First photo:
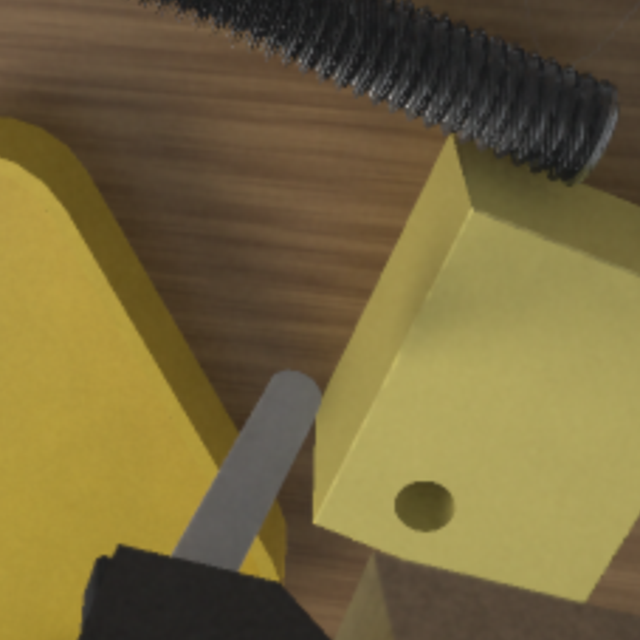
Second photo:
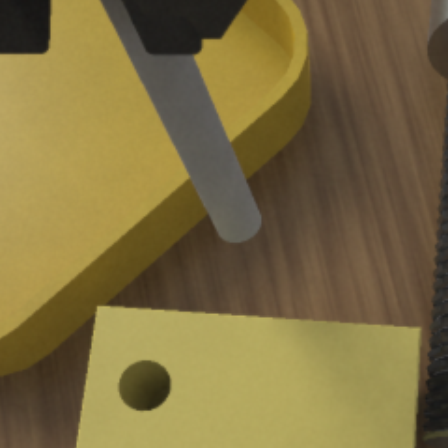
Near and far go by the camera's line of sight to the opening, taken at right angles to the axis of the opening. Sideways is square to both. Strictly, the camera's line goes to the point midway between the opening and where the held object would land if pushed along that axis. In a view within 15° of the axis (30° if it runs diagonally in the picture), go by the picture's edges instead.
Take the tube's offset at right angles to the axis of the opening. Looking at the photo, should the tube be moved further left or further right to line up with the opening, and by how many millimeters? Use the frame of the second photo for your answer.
Further left, 25 mm
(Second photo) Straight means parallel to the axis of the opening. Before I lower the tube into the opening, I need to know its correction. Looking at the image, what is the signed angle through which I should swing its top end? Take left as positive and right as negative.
-3°
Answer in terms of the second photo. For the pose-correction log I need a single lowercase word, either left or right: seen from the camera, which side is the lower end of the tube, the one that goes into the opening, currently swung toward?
right
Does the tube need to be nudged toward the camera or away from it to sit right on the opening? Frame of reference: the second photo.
Toward it
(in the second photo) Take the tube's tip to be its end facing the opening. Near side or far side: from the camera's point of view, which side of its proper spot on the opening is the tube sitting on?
Far side
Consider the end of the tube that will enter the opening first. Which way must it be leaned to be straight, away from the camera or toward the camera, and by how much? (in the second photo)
Away from the camera, 17°
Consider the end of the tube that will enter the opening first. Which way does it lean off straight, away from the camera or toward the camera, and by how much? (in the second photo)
Toward the camera, 17°
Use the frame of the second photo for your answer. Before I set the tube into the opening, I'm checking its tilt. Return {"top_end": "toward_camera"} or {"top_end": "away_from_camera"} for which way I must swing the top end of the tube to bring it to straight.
{"top_end": "toward_camera"}
